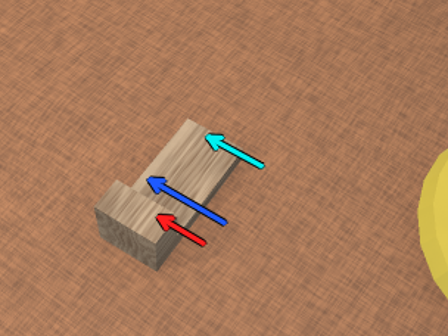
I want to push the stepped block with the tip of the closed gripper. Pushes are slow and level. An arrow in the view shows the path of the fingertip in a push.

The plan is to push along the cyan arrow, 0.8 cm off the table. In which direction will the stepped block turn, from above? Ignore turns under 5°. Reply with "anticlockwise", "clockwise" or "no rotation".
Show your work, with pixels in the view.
The push goes from [261, 166] to [208, 137].
In the view, it goes mostly left.
The center of mass is at [161, 201].
The push's line passes above the center of mass.
Pushing left, above the center of mass, turns it counterclockwise.
Answer: anticlockwise
